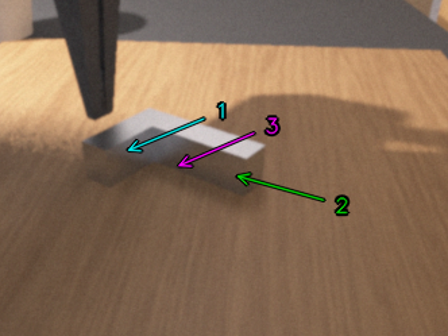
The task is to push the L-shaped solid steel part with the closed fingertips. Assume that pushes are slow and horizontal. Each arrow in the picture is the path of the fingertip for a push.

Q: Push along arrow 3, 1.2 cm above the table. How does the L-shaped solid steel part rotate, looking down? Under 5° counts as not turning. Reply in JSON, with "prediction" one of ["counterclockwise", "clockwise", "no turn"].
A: {"prediction": "clockwise"}
